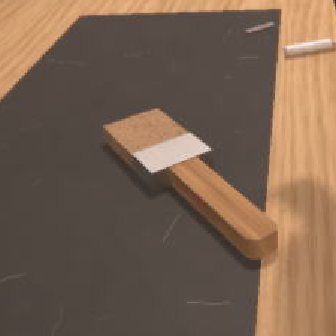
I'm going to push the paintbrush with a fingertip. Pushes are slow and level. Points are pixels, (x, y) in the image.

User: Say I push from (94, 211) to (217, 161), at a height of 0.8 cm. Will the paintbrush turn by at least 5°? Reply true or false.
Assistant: true
